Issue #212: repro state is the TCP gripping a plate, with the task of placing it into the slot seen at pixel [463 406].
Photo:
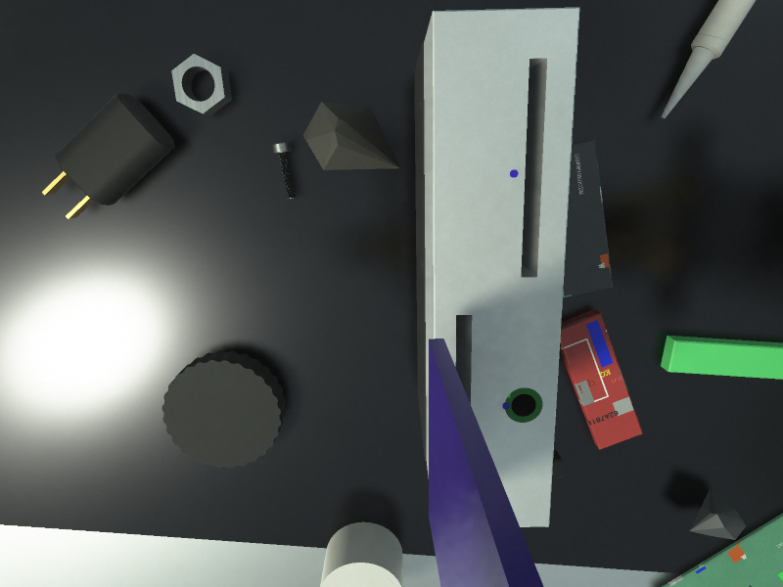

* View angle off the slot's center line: 27°
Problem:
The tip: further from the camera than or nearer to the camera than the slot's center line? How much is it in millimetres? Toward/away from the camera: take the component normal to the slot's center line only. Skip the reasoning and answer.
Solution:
Further, 1.0 mm
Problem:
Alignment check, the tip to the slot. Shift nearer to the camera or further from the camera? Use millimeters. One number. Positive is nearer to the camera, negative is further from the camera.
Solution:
1.0
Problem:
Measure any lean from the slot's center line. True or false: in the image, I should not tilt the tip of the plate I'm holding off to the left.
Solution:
True
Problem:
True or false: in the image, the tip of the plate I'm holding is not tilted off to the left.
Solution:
False
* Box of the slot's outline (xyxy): [454, 314, 472, 490]
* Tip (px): (435, 431)
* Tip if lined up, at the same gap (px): (467, 421)
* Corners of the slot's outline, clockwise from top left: (456, 315), (472, 314), (469, 490), (454, 490)
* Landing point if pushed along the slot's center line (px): (433, 415)
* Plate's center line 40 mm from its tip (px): (463, 542)
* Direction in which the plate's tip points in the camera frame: [-0.05, -0.28, 0.96]
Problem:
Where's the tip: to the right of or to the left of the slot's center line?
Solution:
Left
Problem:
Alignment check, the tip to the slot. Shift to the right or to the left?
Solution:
Right
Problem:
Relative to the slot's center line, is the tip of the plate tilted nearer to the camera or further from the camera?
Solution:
Nearer
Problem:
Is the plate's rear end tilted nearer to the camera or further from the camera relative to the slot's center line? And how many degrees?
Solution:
Further, 3°
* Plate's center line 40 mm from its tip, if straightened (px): (452, 536)
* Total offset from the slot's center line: 8.7 mm
